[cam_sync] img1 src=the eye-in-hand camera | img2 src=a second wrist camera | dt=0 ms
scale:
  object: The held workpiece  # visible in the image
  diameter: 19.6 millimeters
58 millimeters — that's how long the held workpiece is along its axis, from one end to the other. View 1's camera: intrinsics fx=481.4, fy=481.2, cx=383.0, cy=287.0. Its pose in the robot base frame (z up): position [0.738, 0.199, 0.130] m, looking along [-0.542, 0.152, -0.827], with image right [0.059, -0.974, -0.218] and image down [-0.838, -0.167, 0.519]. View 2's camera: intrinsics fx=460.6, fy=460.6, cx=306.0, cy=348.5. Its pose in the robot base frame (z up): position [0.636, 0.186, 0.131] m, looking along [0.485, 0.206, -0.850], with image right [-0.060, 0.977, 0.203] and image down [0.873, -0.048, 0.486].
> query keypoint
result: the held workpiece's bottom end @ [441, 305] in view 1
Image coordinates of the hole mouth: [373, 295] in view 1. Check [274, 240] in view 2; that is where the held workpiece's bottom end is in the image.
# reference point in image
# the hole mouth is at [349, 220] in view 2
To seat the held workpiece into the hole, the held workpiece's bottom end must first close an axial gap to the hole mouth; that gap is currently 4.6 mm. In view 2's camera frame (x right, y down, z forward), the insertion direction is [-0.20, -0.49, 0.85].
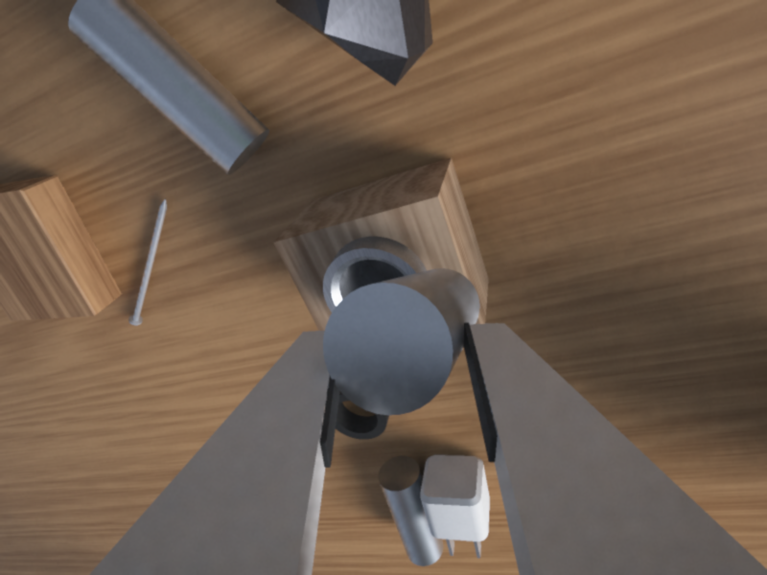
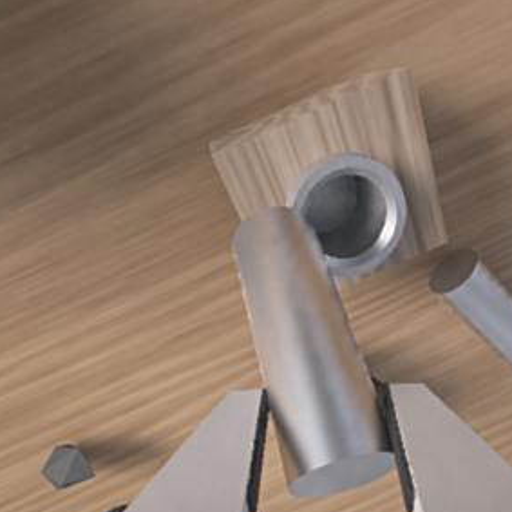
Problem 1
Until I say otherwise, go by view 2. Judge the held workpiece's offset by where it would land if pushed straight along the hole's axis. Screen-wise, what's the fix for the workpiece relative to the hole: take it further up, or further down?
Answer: Take it further up on the screen.
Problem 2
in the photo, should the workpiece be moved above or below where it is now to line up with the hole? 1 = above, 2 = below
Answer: 1
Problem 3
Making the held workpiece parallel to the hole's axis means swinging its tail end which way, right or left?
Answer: left
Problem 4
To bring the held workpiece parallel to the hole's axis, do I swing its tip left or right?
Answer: right
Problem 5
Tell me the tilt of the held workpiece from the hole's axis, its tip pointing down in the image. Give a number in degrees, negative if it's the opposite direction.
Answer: -27
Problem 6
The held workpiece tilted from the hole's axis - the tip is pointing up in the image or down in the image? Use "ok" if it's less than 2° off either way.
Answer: up
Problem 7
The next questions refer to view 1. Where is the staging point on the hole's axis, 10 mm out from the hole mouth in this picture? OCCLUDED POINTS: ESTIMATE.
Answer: [364, 316]
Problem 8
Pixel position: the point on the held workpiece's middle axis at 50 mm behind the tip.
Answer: [397, 340]
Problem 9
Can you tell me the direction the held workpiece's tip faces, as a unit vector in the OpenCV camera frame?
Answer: [0.26, -0.07, 0.96]
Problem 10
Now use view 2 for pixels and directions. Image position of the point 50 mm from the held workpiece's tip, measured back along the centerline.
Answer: [332, 435]
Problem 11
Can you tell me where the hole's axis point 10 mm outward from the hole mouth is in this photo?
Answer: [361, 231]
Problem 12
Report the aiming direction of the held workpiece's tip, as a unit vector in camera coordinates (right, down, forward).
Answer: [-0.24, -0.82, 0.52]
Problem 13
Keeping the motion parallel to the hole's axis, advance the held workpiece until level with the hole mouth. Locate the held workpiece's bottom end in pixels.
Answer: [271, 235]
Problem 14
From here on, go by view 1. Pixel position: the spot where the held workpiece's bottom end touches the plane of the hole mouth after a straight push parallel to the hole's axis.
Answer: [443, 296]
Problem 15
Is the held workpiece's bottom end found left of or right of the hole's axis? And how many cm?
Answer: right, 1.8 cm
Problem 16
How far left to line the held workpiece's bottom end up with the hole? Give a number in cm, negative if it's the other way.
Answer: 1.8
